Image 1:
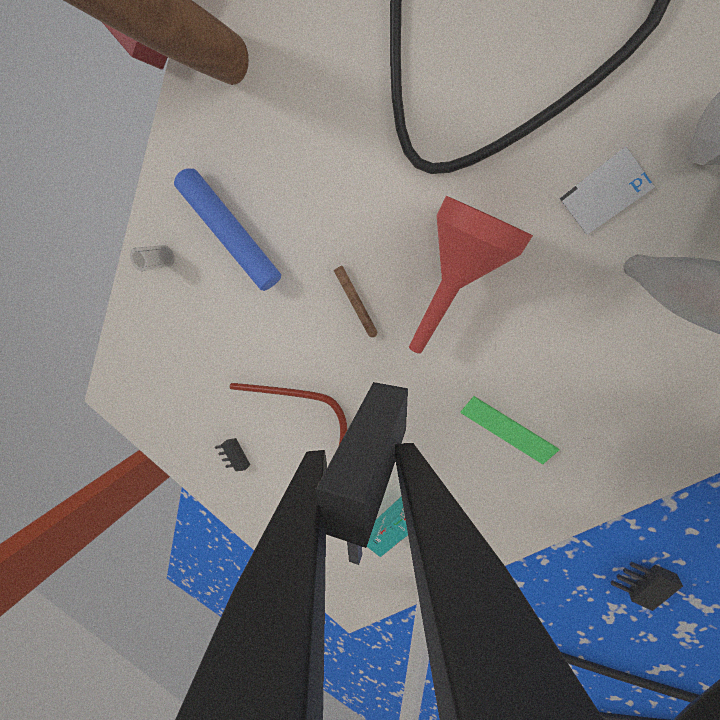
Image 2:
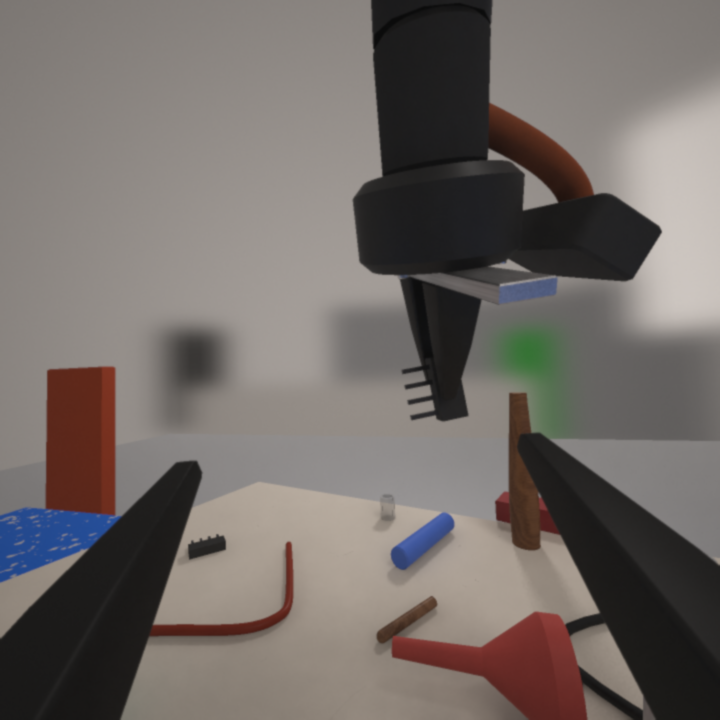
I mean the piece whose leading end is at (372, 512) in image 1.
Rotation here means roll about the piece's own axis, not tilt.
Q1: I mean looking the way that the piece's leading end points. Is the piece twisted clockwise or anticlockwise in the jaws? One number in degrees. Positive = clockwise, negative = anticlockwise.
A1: +23.0
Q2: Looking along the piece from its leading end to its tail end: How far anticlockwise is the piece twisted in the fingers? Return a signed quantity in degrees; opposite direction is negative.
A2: +23.0
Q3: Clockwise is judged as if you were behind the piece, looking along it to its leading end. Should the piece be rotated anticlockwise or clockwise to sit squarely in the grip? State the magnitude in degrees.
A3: anticlockwise, 23.0°
